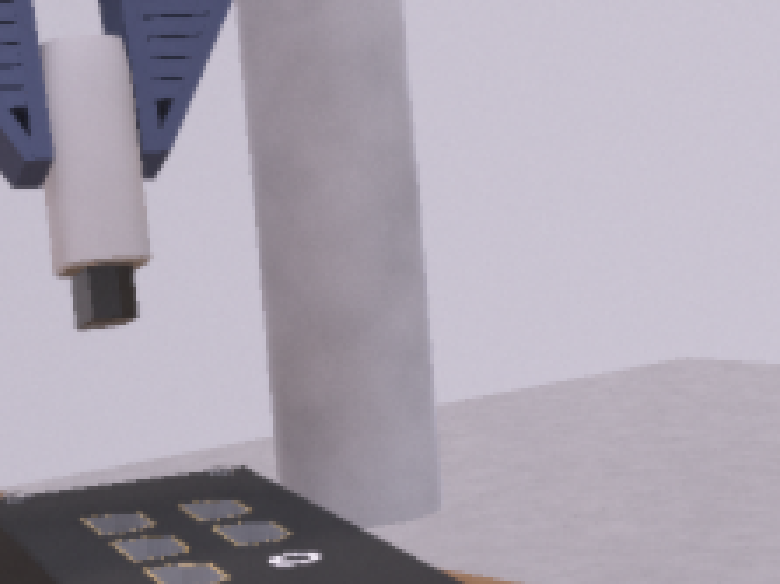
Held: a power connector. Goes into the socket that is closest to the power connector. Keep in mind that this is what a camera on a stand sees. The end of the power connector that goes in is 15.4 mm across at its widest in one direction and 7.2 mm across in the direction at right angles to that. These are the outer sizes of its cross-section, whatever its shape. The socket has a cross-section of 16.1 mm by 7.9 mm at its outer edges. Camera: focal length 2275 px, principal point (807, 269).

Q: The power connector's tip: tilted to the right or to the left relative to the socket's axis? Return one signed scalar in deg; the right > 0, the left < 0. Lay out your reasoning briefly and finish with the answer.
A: Tip at (108, 323)
30 mm back along its center line: (87, 132)
If it were straight, that would be at (92, 129)
The difference has a component of 4.9 px to the left
At about 6.8 px/mm, that's 4.9 / 6.8 = 0.7 mm
Its rear end leans asin(0.7 / 30) = 1° that way, so its tip points to the right
Answer: 1
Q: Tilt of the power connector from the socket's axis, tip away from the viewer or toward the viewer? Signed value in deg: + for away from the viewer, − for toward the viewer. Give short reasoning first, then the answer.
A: If it were straight, the power connector would be seen about 84° from end-on
It's seen about 95° from end-on
Its rear end leans 95 - 84 = 11° away from the viewer, so its tip points toward the viewer
Answer: -11
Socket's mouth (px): (119, 523)
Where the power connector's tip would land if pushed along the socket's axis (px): (126, 526)
